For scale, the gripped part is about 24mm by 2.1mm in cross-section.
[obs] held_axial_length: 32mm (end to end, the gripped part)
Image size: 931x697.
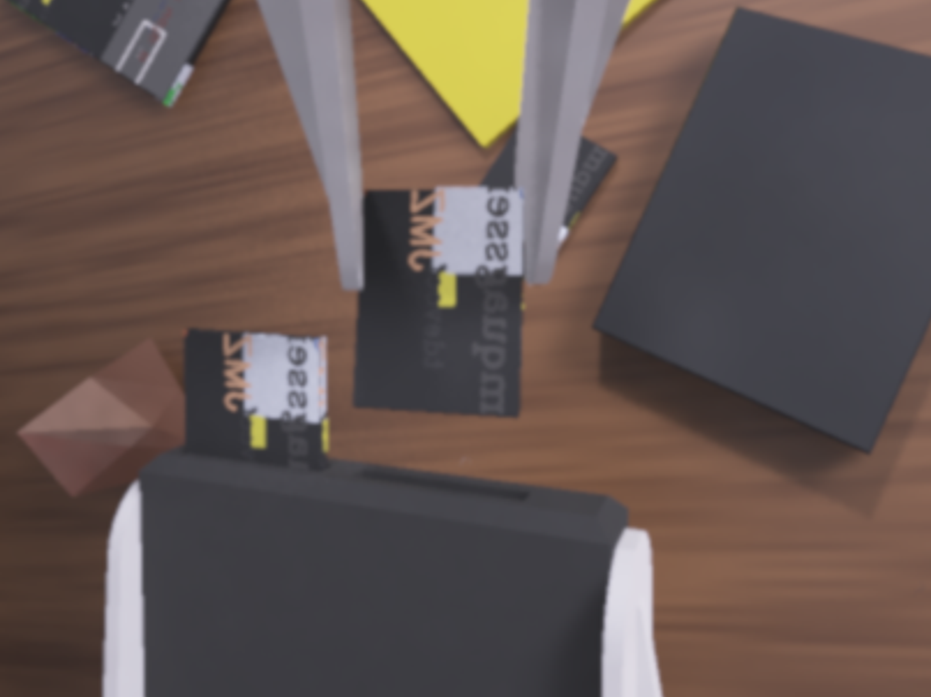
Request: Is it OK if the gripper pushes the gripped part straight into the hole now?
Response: Not yet. Swing the gripped part's rear end 2° to the left and 10° nearer to the camera, pivoting on its leading end. Twist it 7° clockwise, as seen from its rear end. Move the gripped part 1 mm to the right and 3 mm nearer to the camera. Then guide it straight in.
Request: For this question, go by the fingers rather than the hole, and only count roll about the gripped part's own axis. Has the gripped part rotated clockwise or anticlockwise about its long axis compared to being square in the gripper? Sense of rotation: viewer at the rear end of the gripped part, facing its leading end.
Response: Clockwise
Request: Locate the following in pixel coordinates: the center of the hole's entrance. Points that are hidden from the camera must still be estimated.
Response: (438, 484)
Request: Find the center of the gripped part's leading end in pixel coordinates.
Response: (434, 412)
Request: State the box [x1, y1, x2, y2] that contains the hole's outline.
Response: [351, 469, 531, 501]
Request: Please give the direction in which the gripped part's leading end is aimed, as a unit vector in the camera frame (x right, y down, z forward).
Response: [-0.04, 0.99, -0.11]
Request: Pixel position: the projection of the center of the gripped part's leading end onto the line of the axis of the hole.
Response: (438, 418)
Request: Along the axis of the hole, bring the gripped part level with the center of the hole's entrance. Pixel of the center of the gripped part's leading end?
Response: (434, 477)
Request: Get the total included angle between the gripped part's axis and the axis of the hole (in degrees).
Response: 10°
